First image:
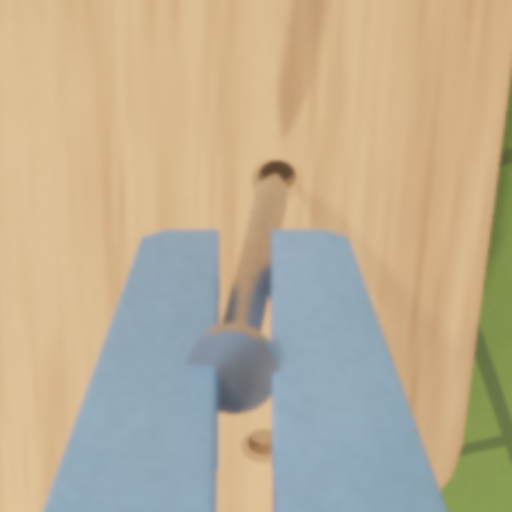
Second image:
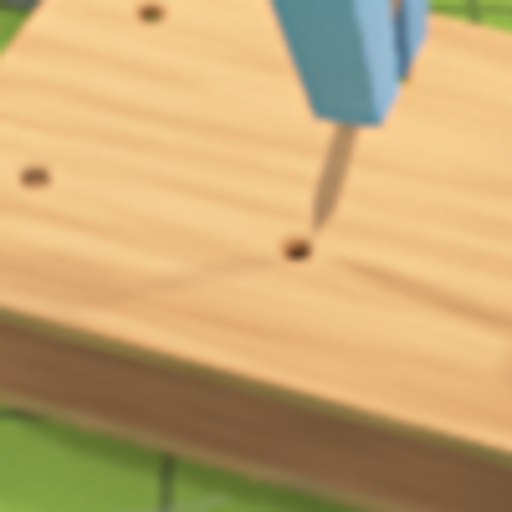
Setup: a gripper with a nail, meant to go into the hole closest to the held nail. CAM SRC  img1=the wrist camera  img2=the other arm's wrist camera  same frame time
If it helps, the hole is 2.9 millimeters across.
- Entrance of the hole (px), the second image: [297, 246]
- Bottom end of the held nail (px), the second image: [315, 233]
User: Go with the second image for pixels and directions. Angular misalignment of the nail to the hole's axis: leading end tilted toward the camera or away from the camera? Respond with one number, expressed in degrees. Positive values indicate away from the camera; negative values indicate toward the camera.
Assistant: 1
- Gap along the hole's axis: 2.2 mm
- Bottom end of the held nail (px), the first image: [276, 175]
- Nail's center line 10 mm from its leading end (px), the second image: [338, 154]
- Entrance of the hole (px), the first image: [277, 179]
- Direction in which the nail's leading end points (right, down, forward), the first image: [0.10, -0.40, 0.91]
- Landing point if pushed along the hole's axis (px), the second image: [315, 250]
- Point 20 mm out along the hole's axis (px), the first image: [269, 337]
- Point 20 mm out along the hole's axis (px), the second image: [298, 82]
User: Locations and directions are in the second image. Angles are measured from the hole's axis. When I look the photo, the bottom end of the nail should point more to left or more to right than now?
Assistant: right
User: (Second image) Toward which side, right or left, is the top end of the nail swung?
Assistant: right
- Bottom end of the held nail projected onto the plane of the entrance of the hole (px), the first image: [276, 160]
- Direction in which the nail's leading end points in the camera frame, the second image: [-0.25, 0.79, 0.56]
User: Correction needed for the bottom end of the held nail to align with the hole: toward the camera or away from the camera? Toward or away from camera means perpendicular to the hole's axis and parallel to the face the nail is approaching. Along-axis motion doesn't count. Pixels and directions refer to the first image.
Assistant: Away
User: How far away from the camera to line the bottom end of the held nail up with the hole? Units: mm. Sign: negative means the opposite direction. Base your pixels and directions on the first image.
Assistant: 1.8
